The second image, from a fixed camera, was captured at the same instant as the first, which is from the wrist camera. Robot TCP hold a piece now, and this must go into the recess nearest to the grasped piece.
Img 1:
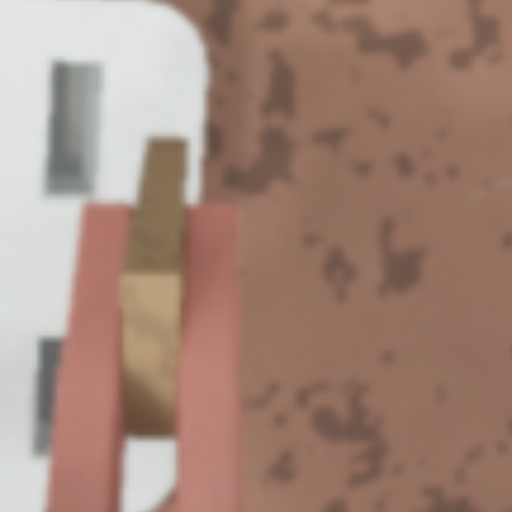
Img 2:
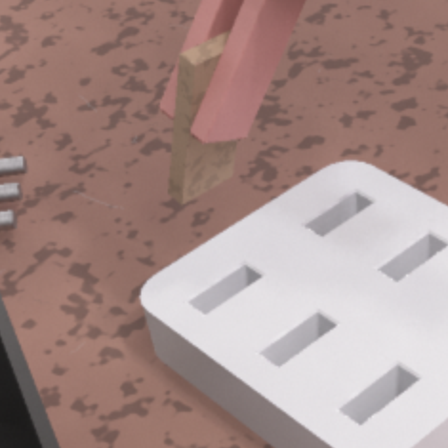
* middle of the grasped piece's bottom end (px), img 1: (167, 201)
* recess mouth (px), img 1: (75, 130)
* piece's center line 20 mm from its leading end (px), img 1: (159, 274)
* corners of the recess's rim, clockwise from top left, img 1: (52, 60), (105, 62), (97, 198), (44, 196)
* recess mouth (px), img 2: (225, 287)
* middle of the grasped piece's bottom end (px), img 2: (200, 185)
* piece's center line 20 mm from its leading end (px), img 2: (208, 115)
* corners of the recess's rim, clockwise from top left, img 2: (186, 300), (244, 262), (263, 274), (204, 313)
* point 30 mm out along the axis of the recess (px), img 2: (201, 179)
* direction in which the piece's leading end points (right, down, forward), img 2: [-0.18, 0.69, 0.70]
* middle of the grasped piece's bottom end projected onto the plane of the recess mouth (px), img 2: (218, 268)
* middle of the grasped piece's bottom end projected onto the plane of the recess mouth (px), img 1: (123, 156)
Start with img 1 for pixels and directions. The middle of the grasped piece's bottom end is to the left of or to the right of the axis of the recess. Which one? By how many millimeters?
5.9 mm right
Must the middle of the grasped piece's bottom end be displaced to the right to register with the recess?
no
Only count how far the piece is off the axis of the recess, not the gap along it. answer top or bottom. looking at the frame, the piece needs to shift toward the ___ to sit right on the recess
top
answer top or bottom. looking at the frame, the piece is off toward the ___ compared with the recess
bottom
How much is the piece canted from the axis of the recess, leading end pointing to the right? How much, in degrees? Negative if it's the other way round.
15
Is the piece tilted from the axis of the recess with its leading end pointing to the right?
yes
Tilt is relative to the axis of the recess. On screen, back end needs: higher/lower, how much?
Higher, 6°
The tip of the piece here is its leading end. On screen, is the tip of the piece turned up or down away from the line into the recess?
up
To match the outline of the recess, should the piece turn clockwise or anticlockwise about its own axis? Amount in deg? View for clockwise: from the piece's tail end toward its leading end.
4° clockwise
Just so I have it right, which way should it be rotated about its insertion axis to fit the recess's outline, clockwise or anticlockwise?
Clockwise
